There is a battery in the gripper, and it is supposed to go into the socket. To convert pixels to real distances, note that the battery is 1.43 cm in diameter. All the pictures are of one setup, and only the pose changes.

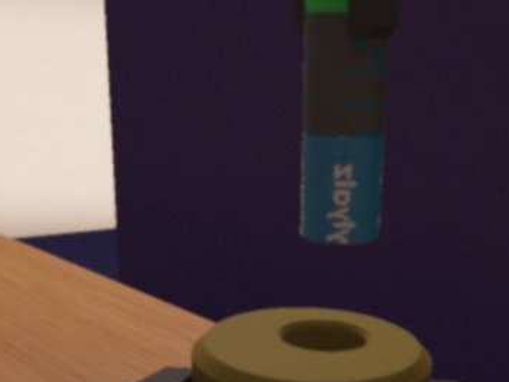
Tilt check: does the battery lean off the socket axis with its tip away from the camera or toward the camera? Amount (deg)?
1 deg toward
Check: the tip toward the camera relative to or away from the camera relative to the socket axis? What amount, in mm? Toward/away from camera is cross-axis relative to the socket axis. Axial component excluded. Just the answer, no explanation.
2 mm toward
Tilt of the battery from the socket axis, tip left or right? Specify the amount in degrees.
1 deg right

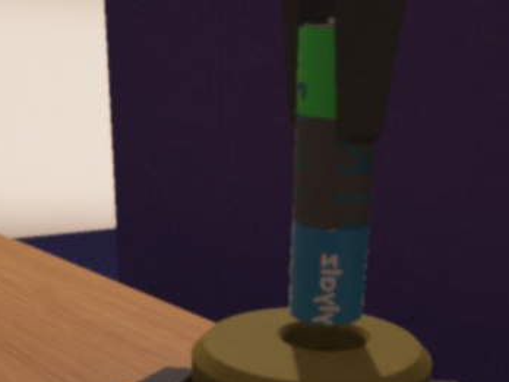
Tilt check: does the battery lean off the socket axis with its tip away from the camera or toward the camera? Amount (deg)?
0 deg
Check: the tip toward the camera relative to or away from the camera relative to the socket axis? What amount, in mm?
0 mm
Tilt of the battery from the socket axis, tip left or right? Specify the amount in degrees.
0 deg

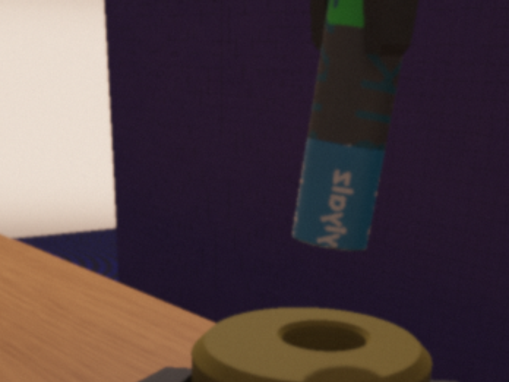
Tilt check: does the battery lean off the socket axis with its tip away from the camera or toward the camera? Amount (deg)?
6 deg toward
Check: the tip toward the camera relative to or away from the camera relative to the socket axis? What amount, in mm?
2 mm away
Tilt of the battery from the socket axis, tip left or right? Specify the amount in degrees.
7 deg left

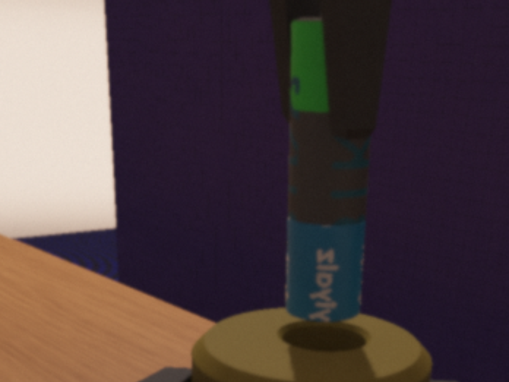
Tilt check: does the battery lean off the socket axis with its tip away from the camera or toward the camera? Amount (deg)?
1 deg toward
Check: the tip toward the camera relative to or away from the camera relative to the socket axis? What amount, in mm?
1 mm toward
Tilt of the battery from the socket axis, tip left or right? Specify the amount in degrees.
1 deg right

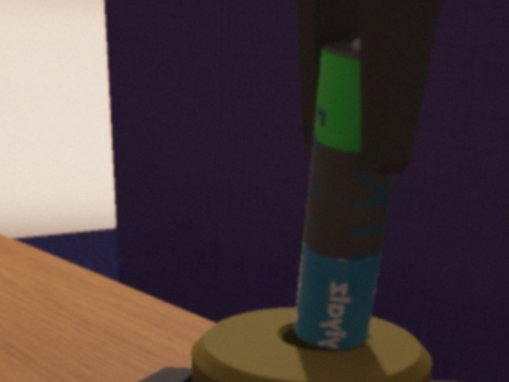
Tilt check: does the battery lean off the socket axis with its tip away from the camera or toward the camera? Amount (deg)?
8 deg away
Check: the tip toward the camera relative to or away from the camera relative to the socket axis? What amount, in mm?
3 mm toward
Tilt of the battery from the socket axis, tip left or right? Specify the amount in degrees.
3 deg left

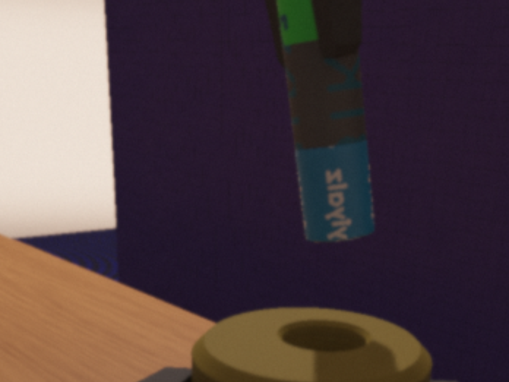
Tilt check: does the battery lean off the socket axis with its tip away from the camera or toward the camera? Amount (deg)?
4 deg toward
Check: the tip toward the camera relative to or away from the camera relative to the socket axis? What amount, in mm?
17 mm away
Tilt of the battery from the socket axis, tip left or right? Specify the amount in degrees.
10 deg right

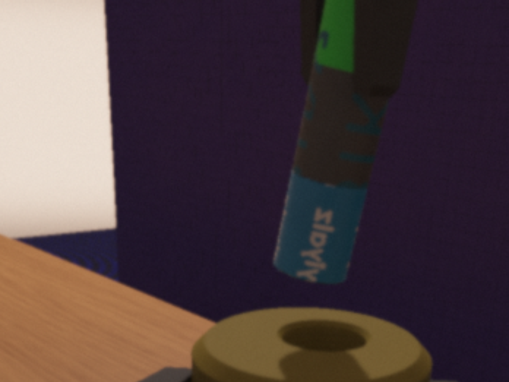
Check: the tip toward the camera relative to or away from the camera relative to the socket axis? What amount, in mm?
3 mm away
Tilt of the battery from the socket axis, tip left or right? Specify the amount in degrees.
10 deg left

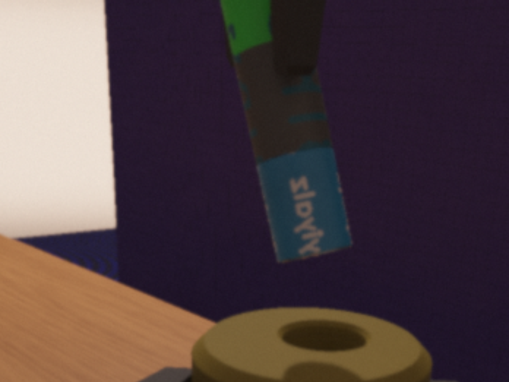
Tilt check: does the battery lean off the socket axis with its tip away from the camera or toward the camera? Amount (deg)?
14 deg toward
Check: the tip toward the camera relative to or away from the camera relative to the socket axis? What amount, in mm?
0 mm
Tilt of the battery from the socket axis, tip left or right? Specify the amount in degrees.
15 deg right
